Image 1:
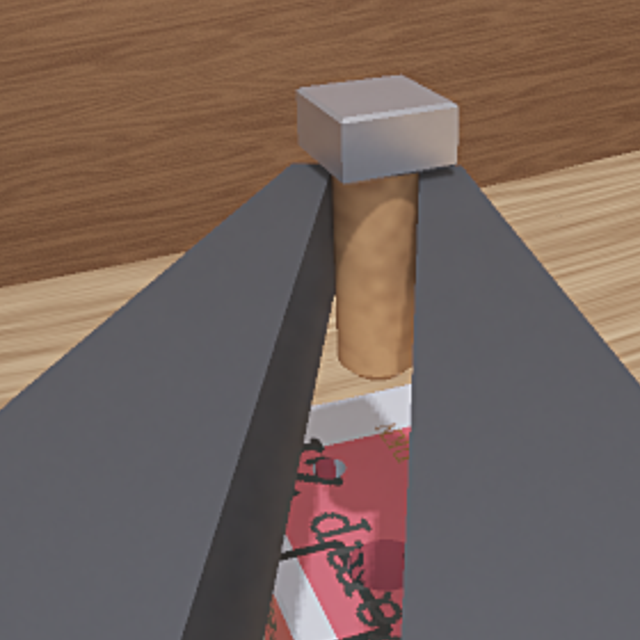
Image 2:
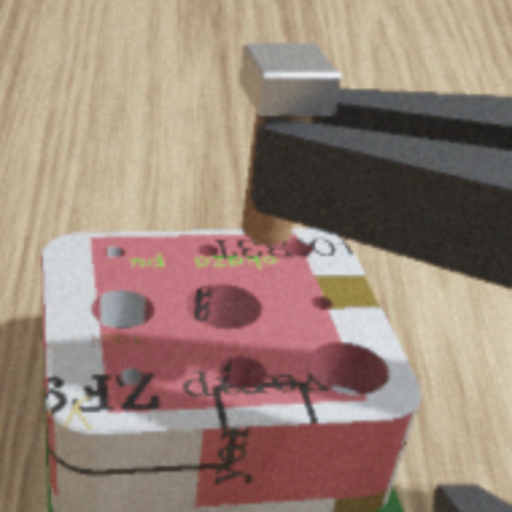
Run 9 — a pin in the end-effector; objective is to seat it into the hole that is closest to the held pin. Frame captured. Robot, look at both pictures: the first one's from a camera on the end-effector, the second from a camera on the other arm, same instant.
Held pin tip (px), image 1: [378, 366]
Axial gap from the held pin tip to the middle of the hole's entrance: 39 mm
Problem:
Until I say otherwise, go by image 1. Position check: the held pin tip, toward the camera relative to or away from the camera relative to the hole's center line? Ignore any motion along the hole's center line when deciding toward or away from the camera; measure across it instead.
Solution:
Toward
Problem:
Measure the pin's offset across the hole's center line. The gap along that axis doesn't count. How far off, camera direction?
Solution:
1 mm too close to the camera.
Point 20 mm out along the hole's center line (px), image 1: [384, 468]
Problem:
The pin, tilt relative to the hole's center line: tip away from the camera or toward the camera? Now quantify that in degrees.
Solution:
0 deg
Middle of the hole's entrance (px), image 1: [385, 564]
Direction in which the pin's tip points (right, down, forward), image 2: [-0.07, 0.73, 0.68]
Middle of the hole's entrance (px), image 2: [242, 371]
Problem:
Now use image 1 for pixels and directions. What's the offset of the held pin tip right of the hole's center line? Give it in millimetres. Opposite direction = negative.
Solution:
-1
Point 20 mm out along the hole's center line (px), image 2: [252, 305]
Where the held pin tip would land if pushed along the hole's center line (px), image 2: [245, 374]
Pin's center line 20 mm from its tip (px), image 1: [376, 232]
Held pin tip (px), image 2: [265, 236]
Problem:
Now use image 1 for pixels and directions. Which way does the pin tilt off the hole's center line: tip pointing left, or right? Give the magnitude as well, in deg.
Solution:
0 deg
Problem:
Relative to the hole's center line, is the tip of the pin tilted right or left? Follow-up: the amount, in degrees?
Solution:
0 deg
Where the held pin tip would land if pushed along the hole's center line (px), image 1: [382, 568]
